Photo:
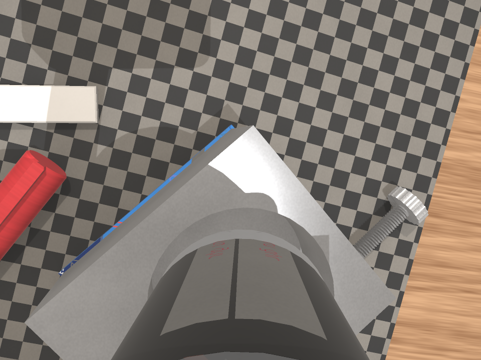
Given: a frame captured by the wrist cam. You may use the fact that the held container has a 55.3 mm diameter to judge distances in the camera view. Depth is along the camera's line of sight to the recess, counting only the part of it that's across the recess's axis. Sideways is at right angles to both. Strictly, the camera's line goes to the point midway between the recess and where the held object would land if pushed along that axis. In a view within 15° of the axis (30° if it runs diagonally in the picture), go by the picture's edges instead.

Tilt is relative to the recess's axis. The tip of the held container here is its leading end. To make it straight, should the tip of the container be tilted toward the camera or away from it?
The tip should be tilted 4° toward the camera.
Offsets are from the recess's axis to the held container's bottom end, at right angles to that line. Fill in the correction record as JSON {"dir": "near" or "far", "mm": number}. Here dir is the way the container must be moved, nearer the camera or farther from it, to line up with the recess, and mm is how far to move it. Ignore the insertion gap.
{"dir": "far", "mm": 1}
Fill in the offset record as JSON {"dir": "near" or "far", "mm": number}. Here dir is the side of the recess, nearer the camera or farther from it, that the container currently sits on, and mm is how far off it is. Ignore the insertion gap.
{"dir": "near", "mm": 1}
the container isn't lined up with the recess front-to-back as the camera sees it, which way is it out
forward, toward the camera
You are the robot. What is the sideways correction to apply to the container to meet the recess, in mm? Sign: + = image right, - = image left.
+2 mm
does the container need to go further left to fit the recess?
no
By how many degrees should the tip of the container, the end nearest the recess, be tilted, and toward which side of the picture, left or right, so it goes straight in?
9° to the left
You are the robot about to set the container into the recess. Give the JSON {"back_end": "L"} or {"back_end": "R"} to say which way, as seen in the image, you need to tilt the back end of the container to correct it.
{"back_end": "R"}
